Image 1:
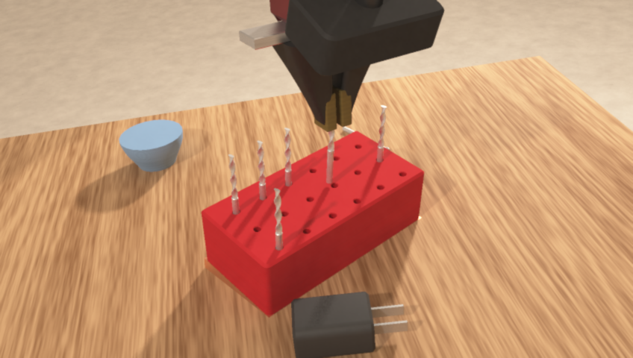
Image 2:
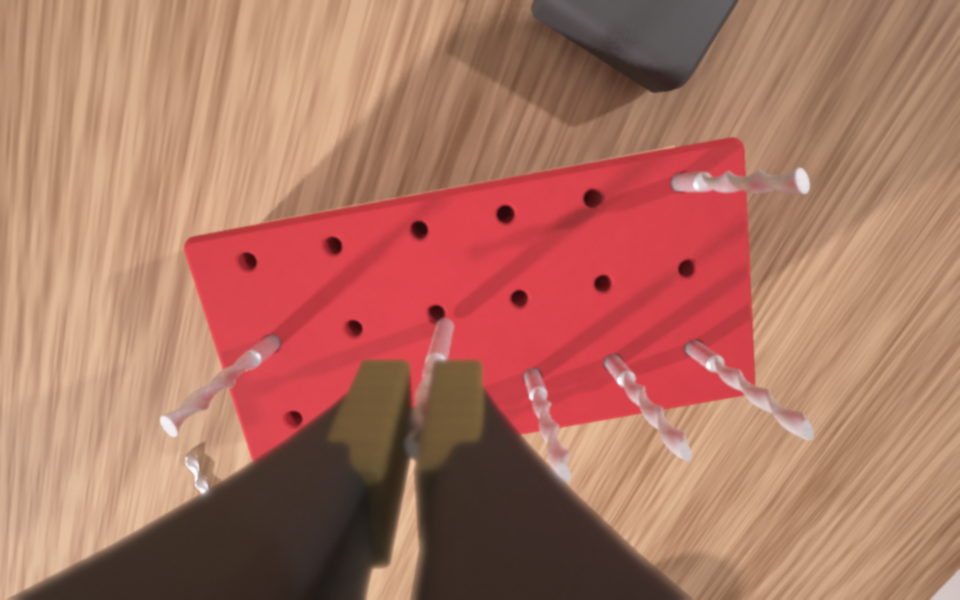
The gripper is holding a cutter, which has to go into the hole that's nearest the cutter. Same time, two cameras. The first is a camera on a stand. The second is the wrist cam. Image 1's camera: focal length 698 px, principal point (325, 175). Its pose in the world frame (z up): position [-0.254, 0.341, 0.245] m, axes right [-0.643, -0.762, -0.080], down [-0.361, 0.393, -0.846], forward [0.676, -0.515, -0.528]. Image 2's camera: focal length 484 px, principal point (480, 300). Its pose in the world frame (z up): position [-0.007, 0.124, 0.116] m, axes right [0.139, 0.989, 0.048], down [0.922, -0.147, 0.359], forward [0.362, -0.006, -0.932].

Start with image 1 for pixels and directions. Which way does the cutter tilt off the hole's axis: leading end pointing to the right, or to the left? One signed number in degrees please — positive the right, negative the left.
-1
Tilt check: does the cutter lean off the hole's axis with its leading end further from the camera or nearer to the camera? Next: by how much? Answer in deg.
Nearer, 1 degree
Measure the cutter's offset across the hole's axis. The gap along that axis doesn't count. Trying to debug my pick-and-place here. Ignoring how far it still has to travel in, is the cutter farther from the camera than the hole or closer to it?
Farther
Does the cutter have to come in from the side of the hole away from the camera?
Yes
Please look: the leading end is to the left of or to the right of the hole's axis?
Left
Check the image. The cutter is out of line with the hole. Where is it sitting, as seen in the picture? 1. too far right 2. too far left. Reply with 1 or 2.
2
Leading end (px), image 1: (329, 182)
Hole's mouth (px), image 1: (334, 185)
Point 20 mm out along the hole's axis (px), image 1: (335, 159)
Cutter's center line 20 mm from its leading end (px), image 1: (330, 156)
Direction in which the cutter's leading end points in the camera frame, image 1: [-0.03, 0.80, 0.59]
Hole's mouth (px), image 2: (436, 313)
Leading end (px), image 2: (445, 325)
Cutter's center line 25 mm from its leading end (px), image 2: (435, 364)
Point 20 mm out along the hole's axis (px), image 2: (430, 339)
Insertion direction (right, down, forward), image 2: [-0.02, -0.23, 0.97]
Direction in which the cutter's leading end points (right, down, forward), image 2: [0.00, -0.24, 0.97]
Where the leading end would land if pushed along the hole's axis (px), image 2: (445, 323)
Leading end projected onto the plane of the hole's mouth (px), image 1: (329, 184)
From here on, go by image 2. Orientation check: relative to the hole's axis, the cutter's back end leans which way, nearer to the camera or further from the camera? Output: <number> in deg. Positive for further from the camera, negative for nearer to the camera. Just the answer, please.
1
